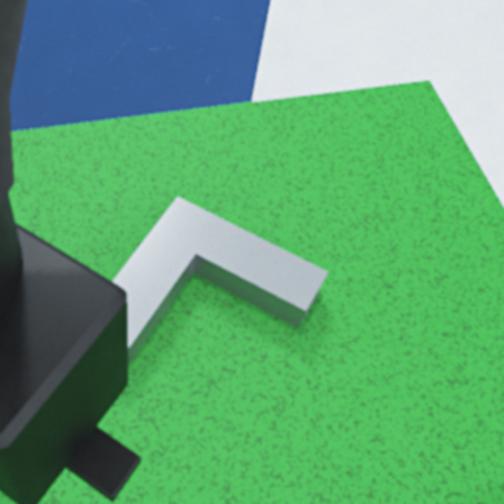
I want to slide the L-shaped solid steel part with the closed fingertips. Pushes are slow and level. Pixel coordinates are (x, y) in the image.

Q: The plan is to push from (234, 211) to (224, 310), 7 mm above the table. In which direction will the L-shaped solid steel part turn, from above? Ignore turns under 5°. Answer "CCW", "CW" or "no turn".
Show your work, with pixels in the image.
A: In the image, it goes mostly down.
The center of mass is at (195, 276). Projected to the push's height, it's at (194, 280).
The push's line passes right of the center of mass.
Pushing down, right of the center of mass, turns it clockwise.
Answer: CW
